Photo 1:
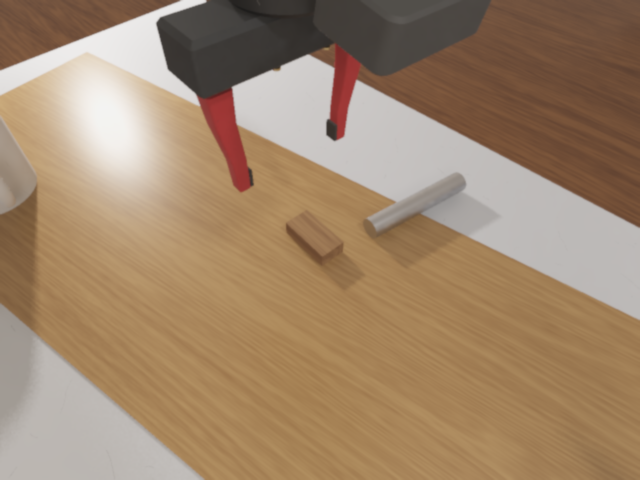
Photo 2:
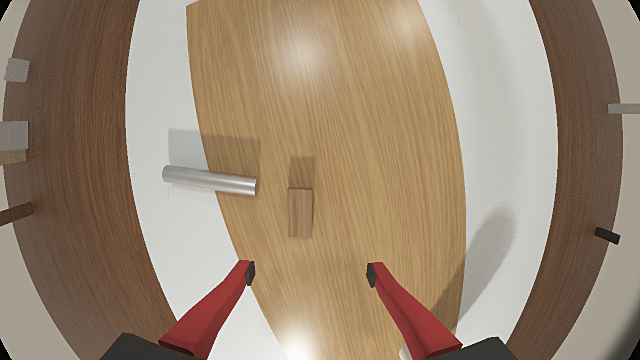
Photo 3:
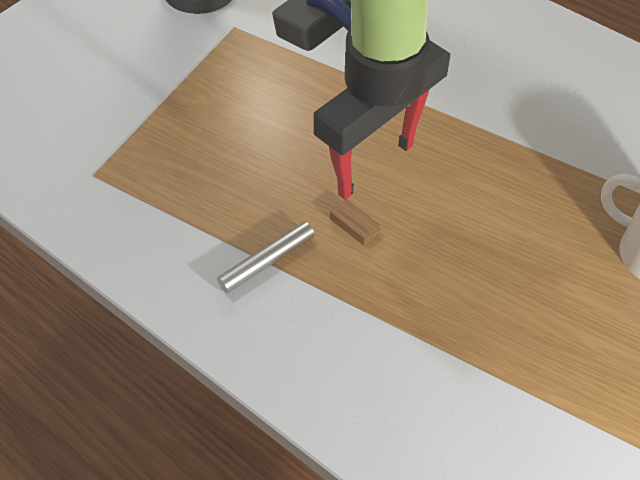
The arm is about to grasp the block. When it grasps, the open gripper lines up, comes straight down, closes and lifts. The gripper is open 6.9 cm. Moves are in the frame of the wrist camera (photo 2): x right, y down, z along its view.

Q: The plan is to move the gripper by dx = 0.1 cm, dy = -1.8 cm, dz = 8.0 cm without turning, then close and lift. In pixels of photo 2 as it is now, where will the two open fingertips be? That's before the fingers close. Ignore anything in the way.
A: (278, 218) and (351, 219)

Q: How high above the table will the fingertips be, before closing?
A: 0.6 cm

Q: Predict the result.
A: It's held firmly, and lifts cleanly.
